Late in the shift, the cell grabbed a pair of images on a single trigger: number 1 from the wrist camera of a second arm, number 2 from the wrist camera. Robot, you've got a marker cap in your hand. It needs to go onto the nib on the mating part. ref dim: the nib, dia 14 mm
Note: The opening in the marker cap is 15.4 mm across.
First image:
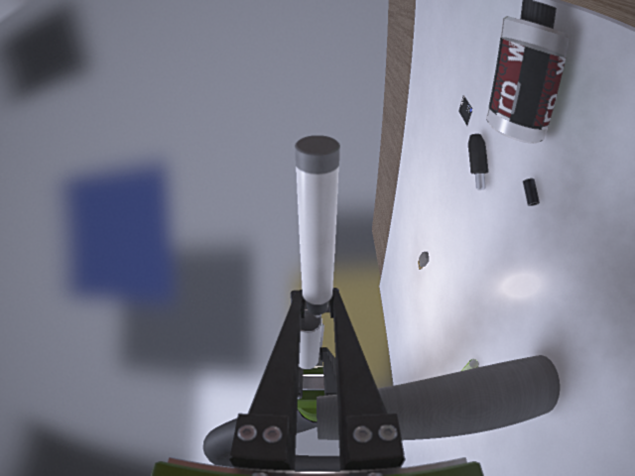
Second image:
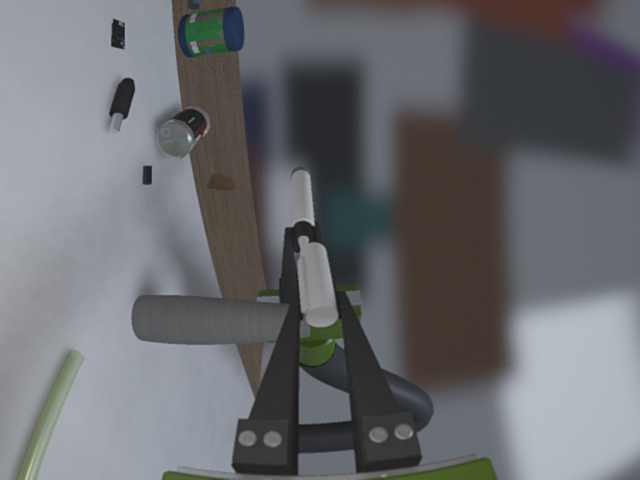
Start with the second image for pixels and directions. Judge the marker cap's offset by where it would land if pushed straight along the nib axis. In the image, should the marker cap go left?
Yes
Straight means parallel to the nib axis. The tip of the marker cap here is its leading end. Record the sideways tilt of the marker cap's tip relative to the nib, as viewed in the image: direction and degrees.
Left, 2.2°
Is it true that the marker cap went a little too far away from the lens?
Yes
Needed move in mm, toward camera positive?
3.7 mm
